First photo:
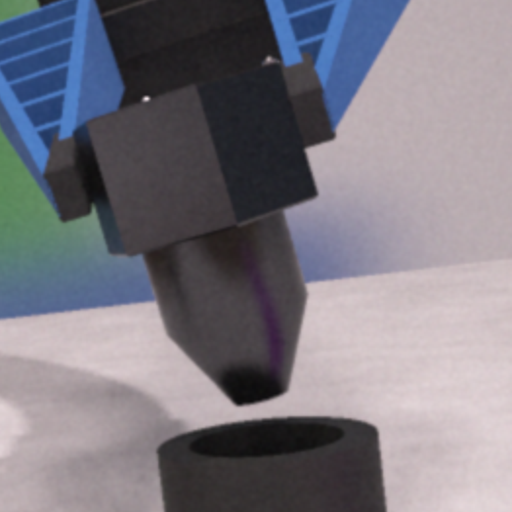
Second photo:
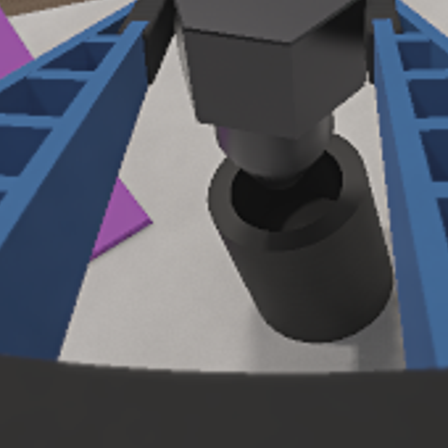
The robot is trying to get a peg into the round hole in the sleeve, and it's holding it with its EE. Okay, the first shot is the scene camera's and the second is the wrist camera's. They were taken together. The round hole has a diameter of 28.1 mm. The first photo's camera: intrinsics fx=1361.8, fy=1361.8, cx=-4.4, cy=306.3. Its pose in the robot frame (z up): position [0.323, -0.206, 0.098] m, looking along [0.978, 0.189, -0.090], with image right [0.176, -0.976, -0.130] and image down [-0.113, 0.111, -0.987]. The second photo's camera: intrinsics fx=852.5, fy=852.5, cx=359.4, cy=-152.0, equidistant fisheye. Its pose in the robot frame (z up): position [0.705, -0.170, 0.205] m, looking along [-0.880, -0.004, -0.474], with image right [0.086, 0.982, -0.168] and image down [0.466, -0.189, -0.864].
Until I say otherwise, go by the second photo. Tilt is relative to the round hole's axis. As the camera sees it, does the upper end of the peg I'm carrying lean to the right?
Yes
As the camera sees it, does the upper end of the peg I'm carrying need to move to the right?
No
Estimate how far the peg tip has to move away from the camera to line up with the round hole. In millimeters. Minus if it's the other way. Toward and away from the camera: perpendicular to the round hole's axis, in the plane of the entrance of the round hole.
2.1
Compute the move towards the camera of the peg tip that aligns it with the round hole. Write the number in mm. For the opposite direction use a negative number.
-2.1
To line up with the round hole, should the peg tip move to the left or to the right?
Right
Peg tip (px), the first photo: (261, 396)
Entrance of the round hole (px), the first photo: (265, 439)
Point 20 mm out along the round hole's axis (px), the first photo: (253, 330)
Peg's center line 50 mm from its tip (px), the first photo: (182, 133)
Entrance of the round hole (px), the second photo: (285, 185)
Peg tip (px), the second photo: (278, 173)
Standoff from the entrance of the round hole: 7.4 mm
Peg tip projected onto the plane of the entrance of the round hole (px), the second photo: (285, 192)
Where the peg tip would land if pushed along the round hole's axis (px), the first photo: (266, 436)
